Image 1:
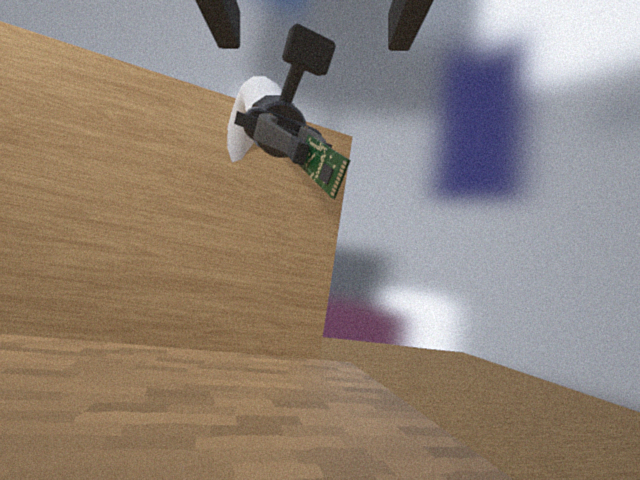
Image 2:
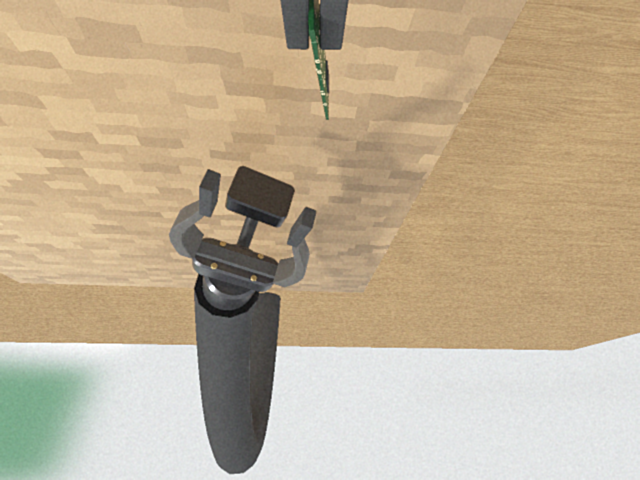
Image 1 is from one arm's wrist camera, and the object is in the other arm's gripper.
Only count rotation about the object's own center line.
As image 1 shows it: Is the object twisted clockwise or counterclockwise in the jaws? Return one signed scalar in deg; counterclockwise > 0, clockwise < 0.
-1
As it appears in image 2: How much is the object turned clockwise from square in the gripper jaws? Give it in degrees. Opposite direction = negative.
-1
